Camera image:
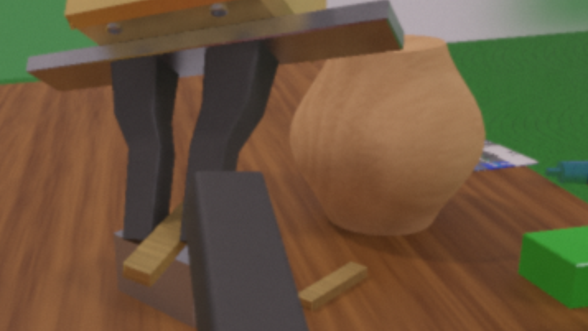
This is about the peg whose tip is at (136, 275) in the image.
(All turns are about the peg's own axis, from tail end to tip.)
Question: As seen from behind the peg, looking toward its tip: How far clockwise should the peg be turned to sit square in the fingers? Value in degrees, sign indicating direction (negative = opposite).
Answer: 19
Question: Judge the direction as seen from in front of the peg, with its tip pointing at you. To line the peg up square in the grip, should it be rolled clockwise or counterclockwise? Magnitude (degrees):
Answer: Counterclockwise, 19°
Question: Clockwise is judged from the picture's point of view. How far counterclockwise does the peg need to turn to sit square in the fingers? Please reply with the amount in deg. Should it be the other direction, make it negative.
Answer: 19
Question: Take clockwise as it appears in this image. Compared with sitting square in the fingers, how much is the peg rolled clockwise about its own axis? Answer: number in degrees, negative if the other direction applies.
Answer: 19
